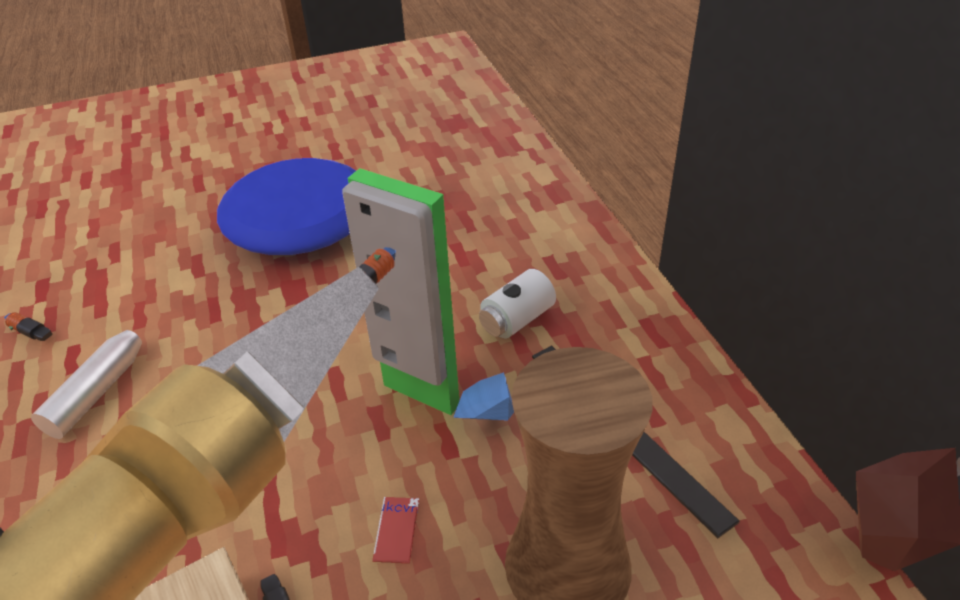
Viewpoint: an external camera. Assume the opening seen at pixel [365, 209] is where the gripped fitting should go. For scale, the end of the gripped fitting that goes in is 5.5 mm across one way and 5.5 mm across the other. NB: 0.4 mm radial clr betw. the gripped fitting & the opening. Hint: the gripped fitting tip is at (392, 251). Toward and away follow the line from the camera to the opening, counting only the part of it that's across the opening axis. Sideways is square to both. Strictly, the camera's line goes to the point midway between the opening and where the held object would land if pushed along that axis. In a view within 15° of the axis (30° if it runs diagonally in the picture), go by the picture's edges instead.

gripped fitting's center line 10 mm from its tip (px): (379, 264)
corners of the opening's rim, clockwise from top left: (359, 202), (369, 205), (371, 216), (361, 212)
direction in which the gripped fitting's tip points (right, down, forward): [0.51, -0.59, 0.62]
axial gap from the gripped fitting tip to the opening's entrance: 22 mm
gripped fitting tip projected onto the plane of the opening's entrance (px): (420, 225)
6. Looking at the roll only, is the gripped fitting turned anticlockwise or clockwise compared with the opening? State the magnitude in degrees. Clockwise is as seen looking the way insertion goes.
Hard to tell from this view: probably between 31° clockwise and 3° anticlockwise. I'd look again from closer, or from another side.
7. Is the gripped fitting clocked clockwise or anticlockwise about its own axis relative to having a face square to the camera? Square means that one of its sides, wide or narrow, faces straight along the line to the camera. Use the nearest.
anticlockwise
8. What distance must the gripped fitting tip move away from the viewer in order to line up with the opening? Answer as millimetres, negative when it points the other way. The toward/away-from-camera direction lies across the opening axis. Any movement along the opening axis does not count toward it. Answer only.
22
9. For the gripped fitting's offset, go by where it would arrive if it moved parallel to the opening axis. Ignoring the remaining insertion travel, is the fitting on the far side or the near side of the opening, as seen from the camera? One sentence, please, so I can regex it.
It is on the near side.
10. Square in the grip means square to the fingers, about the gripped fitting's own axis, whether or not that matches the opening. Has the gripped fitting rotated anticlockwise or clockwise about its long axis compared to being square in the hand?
anticlockwise
